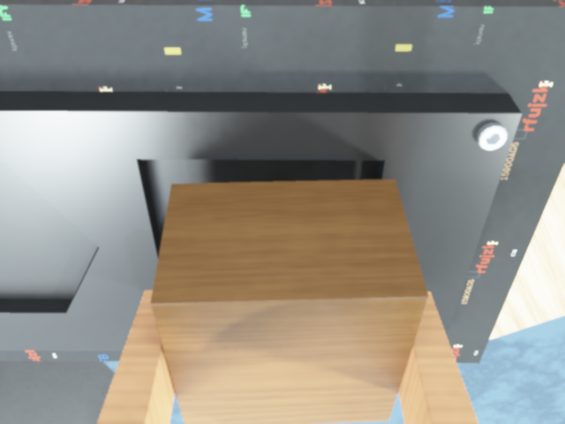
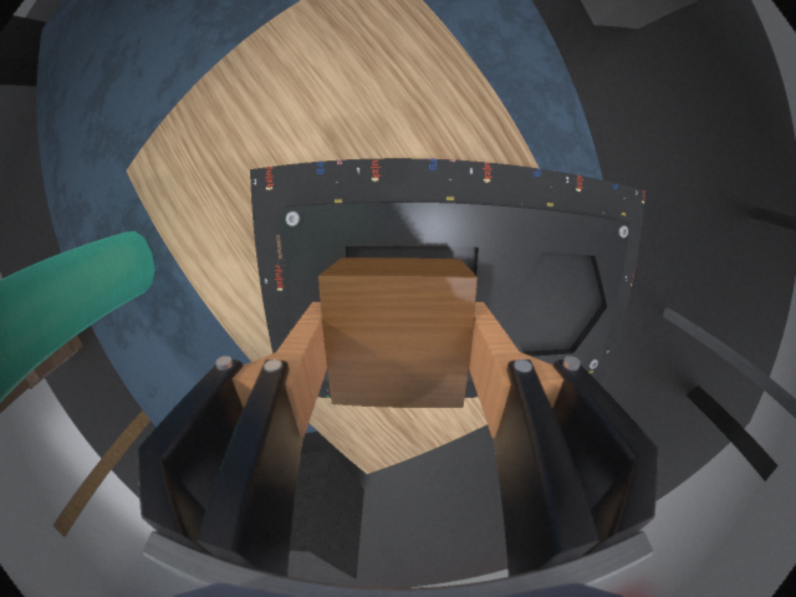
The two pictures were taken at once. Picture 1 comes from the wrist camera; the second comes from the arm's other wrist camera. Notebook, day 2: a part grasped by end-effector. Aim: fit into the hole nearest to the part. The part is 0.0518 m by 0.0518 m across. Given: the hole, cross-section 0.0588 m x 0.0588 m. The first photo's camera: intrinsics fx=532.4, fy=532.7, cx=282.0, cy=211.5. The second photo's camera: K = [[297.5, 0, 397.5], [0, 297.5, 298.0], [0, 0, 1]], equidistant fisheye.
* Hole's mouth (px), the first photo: (263, 248)
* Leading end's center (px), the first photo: (283, 254)
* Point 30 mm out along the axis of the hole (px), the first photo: (259, 340)
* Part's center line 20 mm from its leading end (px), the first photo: (286, 317)
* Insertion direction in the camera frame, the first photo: [0.00, -0.65, 0.76]
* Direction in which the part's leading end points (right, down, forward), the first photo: [-0.03, -0.69, 0.72]
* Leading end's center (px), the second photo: (400, 314)
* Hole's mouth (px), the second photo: (411, 308)
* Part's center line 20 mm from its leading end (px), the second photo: (398, 332)
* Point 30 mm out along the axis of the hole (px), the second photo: (415, 339)
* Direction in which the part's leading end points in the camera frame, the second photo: [0.04, -0.30, 0.95]
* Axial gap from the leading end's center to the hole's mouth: 4 mm
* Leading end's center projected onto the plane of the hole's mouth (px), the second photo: (400, 311)
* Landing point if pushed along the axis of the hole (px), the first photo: (283, 244)
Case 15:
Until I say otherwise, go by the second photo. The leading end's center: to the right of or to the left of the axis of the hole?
Left
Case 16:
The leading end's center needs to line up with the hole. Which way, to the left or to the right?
Right
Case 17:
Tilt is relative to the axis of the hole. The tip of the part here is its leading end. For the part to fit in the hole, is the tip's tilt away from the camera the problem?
Yes
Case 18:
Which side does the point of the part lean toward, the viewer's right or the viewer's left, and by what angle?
The viewer's right, 2.0°
